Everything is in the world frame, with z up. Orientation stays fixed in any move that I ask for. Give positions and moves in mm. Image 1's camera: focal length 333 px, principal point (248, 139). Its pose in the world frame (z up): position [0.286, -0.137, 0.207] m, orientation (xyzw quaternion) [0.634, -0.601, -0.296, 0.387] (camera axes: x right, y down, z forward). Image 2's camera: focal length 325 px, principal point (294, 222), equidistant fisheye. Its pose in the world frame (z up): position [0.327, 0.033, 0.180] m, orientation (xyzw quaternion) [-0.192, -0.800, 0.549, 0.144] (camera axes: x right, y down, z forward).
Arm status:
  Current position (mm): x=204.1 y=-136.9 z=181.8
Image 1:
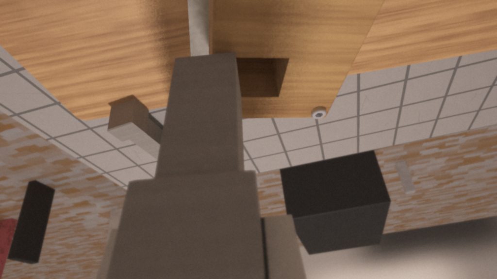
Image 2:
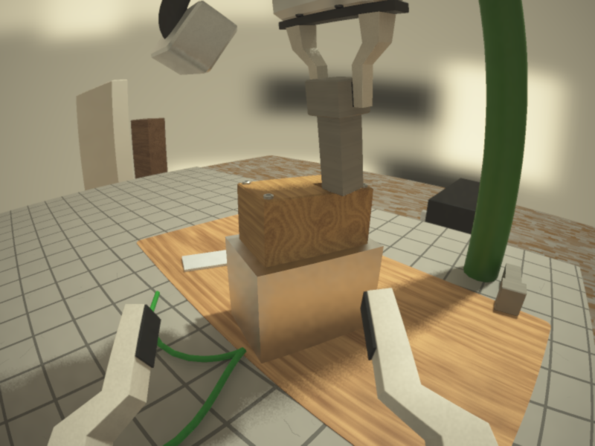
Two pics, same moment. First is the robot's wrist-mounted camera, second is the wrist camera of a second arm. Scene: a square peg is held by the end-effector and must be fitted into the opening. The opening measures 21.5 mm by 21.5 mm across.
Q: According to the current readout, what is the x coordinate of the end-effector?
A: 204.1

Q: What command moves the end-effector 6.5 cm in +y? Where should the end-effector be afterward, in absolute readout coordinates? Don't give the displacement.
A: x=204.1 y=-71.9 z=181.8
